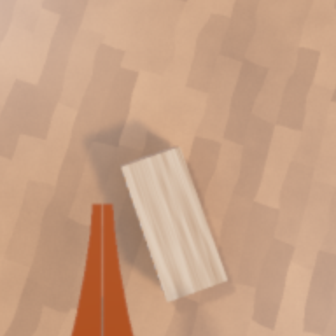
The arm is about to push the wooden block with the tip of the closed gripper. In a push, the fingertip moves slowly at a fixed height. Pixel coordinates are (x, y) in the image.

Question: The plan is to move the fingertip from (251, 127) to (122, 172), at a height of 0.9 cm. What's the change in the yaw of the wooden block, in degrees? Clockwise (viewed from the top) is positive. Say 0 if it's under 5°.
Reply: -52
